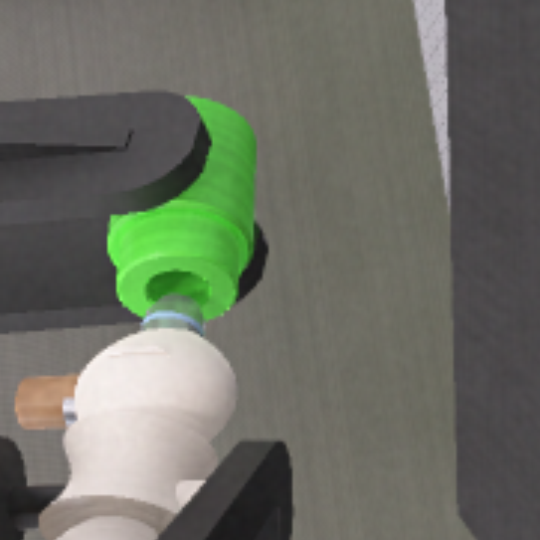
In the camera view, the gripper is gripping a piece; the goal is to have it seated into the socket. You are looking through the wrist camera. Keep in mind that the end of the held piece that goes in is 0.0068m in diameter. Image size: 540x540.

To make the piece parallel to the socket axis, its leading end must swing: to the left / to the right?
Left
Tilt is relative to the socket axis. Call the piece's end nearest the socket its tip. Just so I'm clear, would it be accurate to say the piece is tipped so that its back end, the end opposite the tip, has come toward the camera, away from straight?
No
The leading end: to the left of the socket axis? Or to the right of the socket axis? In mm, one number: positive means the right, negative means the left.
0.3
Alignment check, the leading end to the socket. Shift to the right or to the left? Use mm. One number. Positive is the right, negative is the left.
-0.3
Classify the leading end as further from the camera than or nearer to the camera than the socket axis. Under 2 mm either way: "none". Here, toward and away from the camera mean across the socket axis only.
none
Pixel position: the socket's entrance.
[177, 291]
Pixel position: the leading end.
[179, 306]
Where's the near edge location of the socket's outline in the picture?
[179, 272]
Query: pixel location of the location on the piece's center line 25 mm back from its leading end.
[128, 501]
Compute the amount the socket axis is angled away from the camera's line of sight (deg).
52 degrees
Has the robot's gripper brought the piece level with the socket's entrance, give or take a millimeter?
Yes
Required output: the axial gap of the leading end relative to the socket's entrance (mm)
1.0 mm
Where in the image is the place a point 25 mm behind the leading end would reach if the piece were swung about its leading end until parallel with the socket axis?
[165, 499]
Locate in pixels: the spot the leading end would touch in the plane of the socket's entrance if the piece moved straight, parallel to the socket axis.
[179, 299]
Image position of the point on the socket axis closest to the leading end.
[177, 298]
